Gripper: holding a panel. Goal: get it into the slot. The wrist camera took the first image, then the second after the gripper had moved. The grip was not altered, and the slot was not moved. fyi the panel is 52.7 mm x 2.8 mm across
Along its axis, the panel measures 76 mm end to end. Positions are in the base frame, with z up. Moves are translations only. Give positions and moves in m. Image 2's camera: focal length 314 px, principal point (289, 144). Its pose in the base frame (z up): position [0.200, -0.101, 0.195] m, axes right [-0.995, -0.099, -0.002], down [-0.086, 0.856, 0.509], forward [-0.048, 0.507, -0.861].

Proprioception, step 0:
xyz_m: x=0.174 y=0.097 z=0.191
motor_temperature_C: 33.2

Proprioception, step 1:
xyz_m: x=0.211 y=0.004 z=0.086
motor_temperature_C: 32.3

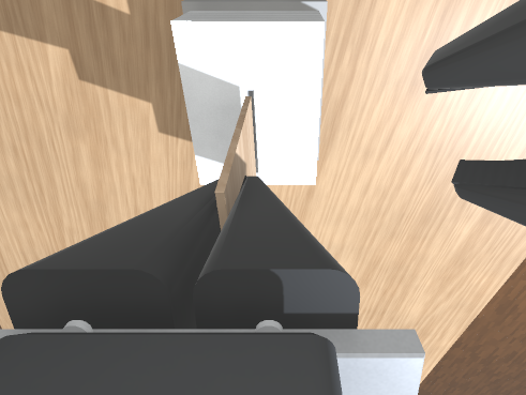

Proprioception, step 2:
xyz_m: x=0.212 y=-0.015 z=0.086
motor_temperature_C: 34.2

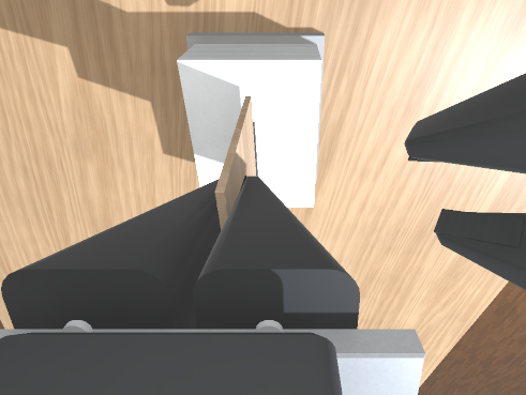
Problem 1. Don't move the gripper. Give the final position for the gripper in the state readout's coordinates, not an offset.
x=0.212 y=-0.015 z=0.086

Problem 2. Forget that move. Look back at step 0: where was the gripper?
x=0.174 y=0.097 z=0.191

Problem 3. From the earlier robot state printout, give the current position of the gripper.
x=0.212 y=-0.015 z=0.086
